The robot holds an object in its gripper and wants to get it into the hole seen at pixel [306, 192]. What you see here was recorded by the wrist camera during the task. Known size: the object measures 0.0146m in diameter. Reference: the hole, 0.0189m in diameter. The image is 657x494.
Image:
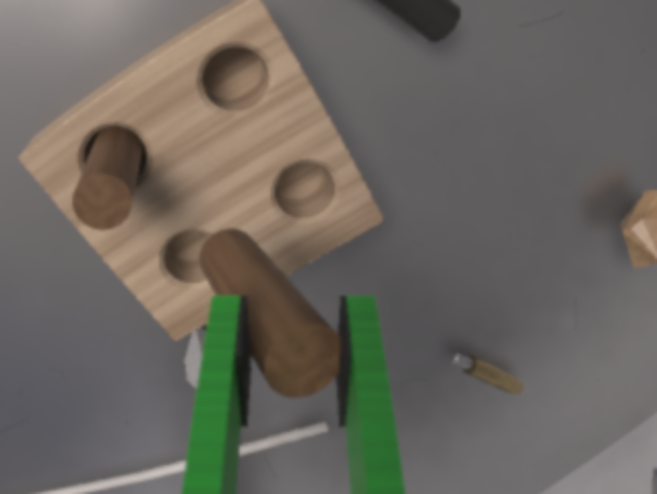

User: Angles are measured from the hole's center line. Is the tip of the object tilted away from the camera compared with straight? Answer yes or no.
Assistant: yes

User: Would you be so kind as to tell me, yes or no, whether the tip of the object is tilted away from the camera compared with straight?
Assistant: Yes

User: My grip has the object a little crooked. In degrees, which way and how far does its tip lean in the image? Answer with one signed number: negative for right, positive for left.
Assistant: 12°

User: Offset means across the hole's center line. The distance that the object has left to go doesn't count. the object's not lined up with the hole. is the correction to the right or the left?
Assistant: to the right

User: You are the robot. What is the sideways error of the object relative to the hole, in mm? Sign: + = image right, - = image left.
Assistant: -25.5 mm

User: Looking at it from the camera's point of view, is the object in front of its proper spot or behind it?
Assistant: front
